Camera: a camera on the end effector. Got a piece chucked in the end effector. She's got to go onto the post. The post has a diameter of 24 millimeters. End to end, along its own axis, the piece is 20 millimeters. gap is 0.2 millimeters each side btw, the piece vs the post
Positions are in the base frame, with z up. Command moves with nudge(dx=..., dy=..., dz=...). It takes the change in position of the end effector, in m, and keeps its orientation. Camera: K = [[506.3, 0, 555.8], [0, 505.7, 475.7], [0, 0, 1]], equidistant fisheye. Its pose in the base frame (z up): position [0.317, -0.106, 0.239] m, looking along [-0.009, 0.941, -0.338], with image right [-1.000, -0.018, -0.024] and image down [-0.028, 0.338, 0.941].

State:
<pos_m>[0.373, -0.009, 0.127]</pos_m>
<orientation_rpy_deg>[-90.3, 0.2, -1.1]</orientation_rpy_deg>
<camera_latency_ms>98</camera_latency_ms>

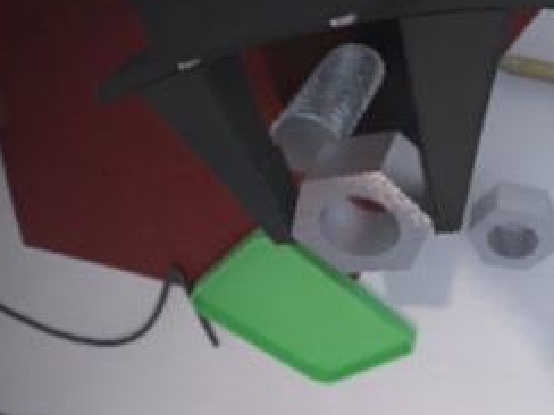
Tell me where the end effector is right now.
[0.373, -0.009, 0.127]

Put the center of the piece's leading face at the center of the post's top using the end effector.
nudge(dx=0.020, dy=-0.018, dz=-0.002)

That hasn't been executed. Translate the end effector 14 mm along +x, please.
nudge(dx=0.014, dy=0.000, dz=0.000)
